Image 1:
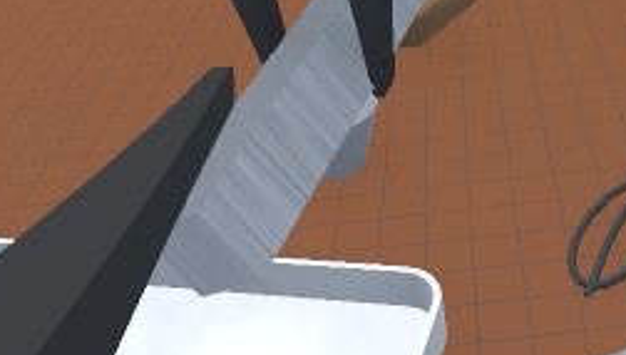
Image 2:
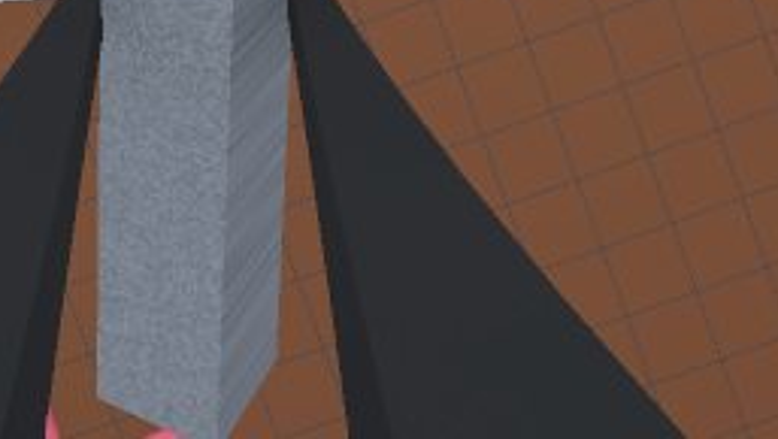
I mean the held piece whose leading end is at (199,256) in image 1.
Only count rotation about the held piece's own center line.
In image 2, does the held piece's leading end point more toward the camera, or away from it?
away

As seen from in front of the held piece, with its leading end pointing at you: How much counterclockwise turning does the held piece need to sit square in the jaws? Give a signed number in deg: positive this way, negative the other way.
-28
